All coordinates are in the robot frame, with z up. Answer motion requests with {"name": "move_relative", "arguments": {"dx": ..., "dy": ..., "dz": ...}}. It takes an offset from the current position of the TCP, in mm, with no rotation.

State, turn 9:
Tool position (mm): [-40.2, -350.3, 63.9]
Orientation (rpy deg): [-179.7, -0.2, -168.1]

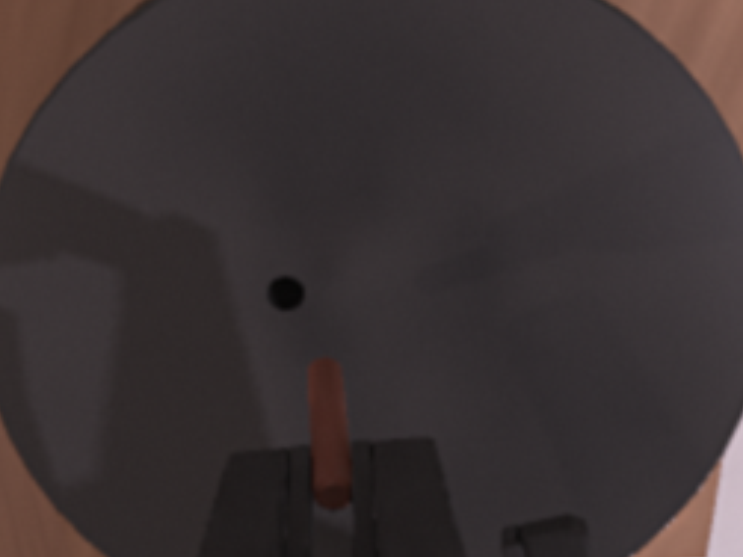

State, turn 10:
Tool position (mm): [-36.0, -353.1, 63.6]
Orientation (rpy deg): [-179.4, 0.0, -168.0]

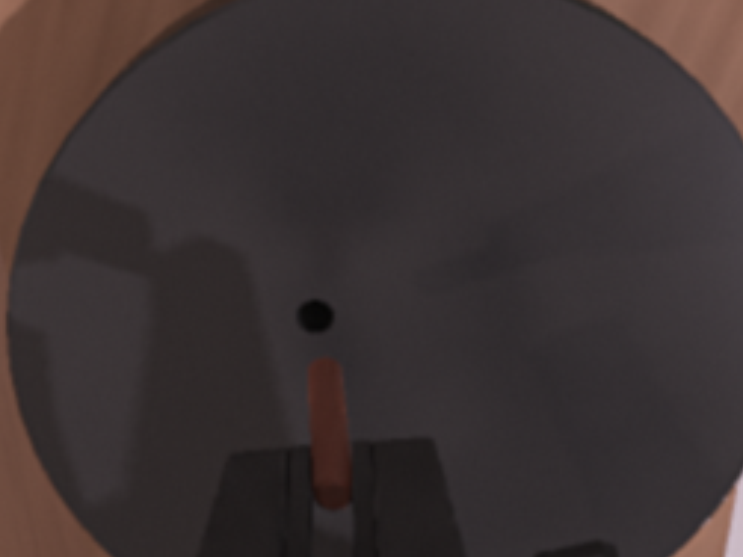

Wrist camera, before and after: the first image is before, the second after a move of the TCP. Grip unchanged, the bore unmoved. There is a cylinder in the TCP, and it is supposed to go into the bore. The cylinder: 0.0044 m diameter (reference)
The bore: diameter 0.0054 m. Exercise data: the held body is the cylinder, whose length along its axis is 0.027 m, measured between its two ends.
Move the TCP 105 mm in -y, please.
{"name": "move_relative", "arguments": {"dx": 0.0, "dy": -105.0, "dz": 0.0}}

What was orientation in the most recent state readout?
[-179.4, 0.0, -168.0]

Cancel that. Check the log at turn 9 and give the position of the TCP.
[-40.2, -350.3, 63.9]

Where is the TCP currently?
[-36.0, -353.1, 63.6]

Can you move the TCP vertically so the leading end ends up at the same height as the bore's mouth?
{"name": "move_relative", "arguments": {"dx": 0.0, "dy": 0.0, "dz": -15.2}}
